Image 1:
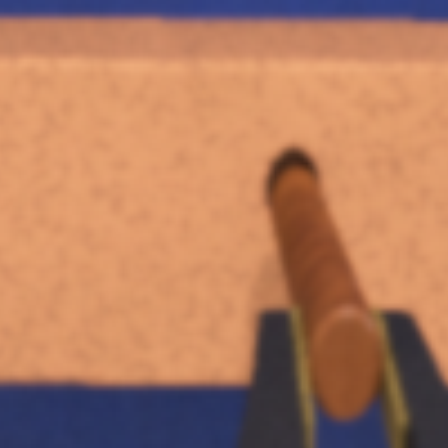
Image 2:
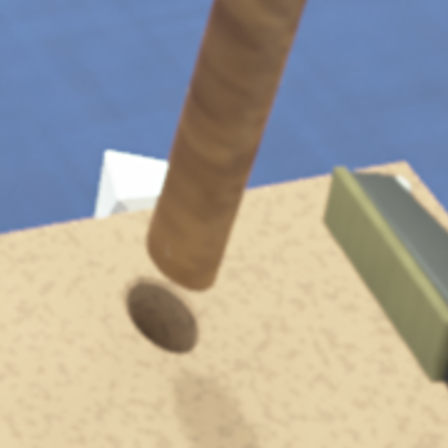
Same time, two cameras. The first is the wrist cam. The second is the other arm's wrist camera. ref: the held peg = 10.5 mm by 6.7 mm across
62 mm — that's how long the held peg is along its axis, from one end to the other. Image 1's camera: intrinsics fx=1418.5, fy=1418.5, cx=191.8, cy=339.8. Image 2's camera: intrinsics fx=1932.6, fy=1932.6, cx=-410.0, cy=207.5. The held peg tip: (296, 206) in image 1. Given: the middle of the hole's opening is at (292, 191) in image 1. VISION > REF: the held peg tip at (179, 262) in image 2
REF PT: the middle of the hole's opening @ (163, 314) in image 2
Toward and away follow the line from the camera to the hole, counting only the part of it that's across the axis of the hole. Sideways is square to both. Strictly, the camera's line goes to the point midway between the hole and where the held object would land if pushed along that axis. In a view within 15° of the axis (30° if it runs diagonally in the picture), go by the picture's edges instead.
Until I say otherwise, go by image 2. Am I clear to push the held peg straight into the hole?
Yes. It's lined up and straight, so push it straight in.
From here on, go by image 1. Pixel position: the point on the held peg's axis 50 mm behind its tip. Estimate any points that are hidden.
(333, 324)
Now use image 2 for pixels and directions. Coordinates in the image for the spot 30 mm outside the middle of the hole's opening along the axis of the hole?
(226, 113)
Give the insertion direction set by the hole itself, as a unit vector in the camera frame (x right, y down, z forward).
[-0.01, 0.72, 0.70]
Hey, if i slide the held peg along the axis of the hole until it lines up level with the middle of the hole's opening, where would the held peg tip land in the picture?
(162, 315)
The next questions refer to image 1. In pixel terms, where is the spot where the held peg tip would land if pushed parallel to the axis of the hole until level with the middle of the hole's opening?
(291, 191)
